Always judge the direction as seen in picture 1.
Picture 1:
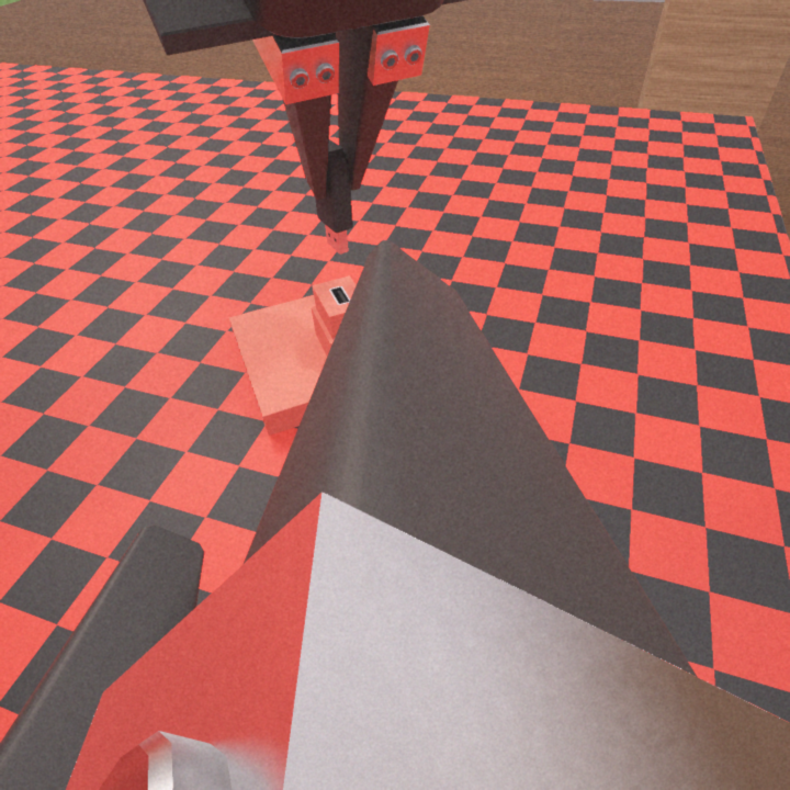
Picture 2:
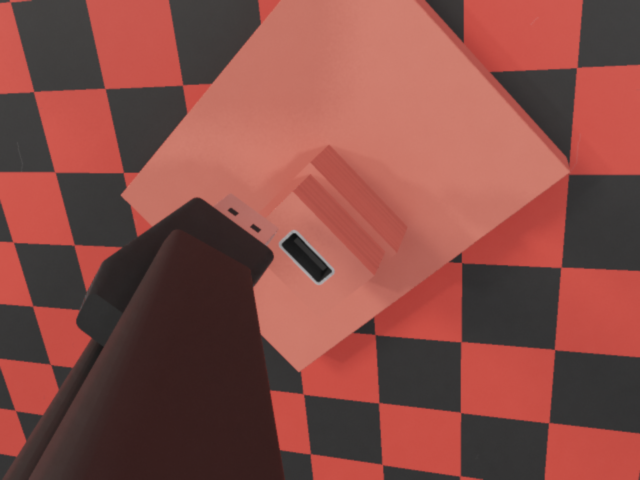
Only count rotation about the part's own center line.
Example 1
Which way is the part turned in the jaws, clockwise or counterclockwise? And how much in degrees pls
Counterclockwise, 8.3 degrees
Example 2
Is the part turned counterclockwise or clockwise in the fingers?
Counterclockwise
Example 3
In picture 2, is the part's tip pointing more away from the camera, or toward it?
Away
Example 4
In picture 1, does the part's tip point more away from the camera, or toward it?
Away
